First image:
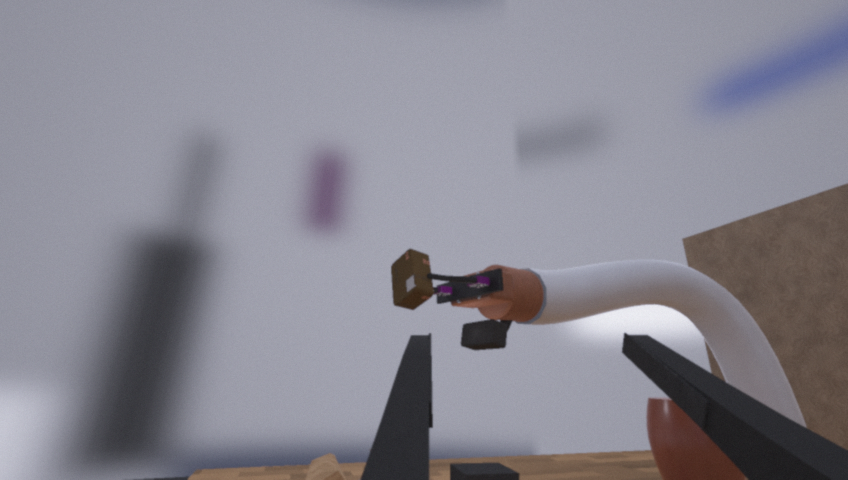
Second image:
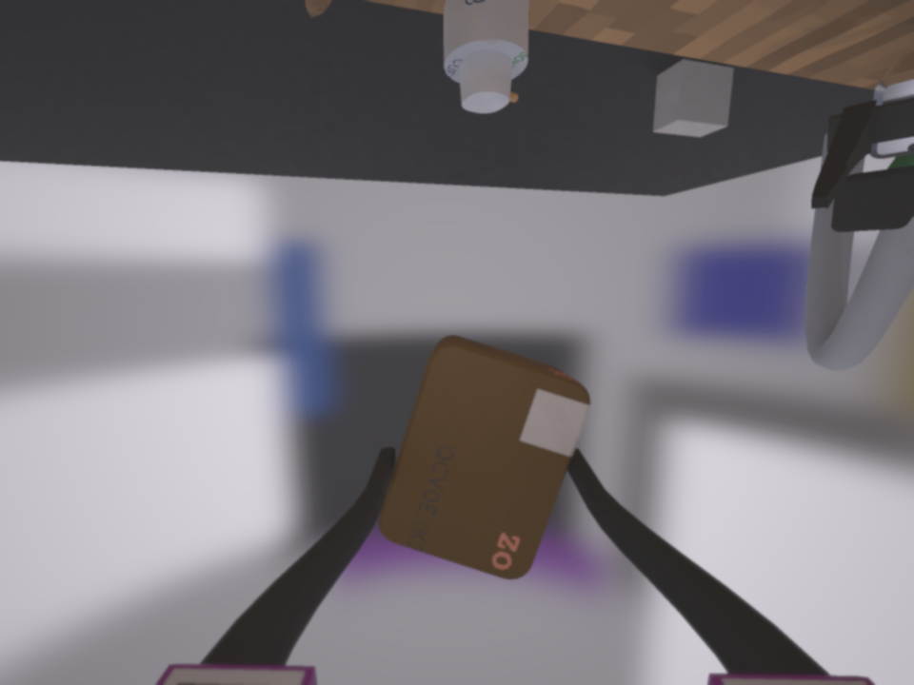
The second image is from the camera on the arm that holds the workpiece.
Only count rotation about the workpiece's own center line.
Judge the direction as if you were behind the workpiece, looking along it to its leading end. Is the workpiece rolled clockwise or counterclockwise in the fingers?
Clockwise

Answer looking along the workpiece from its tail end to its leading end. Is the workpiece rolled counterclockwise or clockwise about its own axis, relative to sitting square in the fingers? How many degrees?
18° clockwise

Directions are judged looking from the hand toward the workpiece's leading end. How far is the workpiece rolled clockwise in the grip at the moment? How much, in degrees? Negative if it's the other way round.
18

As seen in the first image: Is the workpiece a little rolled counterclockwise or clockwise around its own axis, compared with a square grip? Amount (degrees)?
18° counterclockwise

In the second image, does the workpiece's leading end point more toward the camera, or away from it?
Away
